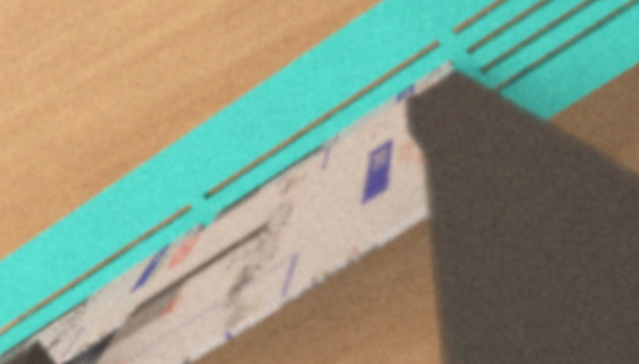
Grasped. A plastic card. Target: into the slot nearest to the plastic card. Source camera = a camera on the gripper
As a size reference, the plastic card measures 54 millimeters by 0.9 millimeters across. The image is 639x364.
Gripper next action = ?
It's lined up and straight, so guide it straight in.
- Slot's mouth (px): (318, 122)
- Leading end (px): (299, 170)
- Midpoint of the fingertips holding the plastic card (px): (250, 277)
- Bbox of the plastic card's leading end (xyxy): [172, 81, 434, 254]
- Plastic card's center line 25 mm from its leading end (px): (286, 204)
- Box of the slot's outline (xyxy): [205, 41, 437, 198]
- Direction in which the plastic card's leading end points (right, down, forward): [0.23, -0.23, 0.95]
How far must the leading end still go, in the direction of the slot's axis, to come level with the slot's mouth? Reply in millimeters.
Hard to tell from nearly end-on: about 27 to 57 mm. A side view would help.
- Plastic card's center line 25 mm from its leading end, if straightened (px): (286, 204)
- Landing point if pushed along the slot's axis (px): (317, 123)
